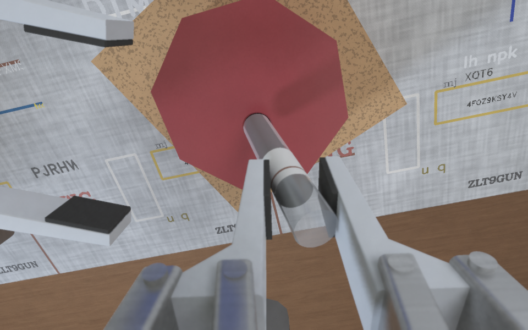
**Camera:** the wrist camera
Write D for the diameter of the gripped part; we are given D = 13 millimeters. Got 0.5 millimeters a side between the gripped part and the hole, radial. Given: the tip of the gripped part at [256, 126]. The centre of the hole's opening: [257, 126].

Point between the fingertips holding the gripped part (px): [294, 178]
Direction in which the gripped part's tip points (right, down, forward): [-0.24, -0.47, 0.85]
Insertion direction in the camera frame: [-0.01, -0.46, 0.89]
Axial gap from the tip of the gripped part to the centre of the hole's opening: 8.1 mm
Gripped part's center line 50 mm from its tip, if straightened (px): [253, 176]
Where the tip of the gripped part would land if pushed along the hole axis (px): [256, 120]
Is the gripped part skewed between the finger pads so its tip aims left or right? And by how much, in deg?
Left, 13°
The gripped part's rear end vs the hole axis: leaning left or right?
Right
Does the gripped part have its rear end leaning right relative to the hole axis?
Yes
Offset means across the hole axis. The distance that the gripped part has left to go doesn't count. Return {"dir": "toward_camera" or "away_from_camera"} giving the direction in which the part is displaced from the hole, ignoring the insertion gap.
{"dir": "toward_camera"}
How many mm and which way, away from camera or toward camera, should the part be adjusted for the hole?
3.3 mm away from the camera.
